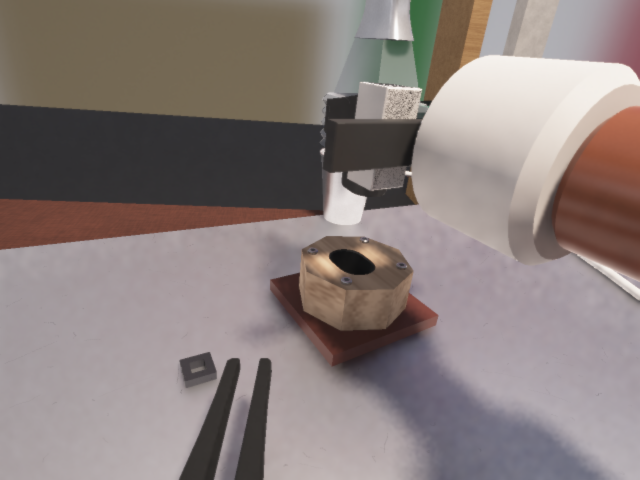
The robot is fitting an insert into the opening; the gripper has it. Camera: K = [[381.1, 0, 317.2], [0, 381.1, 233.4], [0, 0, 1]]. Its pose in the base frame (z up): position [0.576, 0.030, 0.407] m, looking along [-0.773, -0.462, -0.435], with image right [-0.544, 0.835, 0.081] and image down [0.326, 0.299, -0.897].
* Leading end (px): (363, 188)
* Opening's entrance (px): (351, 261)
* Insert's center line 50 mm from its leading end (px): (374, 97)
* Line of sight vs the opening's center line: 61°
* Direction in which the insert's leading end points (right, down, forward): [-0.07, 0.89, 0.44]
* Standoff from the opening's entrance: 48.1 mm
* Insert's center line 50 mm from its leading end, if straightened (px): (375, 97)
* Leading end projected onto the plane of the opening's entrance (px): (353, 260)
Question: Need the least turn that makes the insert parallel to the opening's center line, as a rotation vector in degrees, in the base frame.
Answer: [0, -1, 0]
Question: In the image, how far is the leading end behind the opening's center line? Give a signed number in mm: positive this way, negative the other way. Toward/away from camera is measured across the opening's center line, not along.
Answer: 1.9
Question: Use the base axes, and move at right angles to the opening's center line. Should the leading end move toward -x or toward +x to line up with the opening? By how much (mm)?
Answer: +x, 2.0 mm
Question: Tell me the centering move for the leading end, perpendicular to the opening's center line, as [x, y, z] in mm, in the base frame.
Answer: [2.0, 0.0, 0.0]
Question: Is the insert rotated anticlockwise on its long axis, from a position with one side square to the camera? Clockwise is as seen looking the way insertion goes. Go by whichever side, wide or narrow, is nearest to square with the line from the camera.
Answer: Yes
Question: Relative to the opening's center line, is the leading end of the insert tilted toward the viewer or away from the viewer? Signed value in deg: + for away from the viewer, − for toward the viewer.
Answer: 1
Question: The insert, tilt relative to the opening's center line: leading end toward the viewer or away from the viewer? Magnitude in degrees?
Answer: Away, 1°
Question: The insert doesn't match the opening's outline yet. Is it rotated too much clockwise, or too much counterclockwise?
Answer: It's rotated too much clockwise.
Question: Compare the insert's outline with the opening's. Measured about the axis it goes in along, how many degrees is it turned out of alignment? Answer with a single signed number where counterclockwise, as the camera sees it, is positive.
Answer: -7 degrees
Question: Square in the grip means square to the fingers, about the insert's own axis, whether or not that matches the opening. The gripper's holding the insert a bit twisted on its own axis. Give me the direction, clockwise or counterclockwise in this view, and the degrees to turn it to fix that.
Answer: Counterclockwise, 7°
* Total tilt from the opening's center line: 1°
